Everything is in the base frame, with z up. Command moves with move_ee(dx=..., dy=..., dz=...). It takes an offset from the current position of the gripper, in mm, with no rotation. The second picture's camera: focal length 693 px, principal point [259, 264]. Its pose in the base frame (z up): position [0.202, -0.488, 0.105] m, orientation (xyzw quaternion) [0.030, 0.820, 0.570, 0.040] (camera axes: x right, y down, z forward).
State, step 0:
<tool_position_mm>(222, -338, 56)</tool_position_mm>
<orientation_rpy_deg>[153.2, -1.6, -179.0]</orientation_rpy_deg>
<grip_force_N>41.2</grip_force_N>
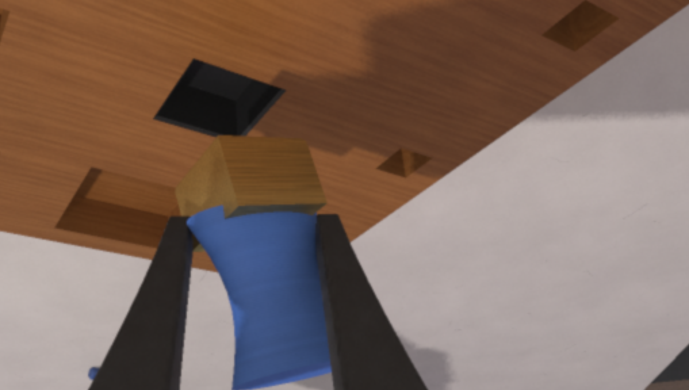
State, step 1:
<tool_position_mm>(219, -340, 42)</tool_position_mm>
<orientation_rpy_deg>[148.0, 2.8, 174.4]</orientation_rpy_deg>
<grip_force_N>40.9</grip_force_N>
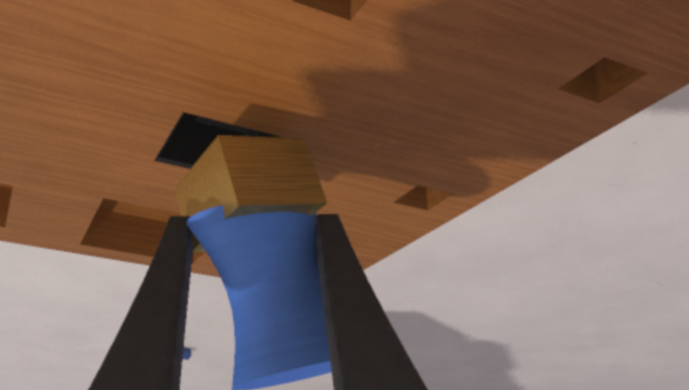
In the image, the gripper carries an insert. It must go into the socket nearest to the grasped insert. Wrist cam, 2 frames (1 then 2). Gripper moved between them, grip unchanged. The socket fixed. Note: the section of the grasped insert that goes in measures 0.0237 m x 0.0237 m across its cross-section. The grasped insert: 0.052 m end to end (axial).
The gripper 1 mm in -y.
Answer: move_ee(dx=0, dy=-1, dz=0)
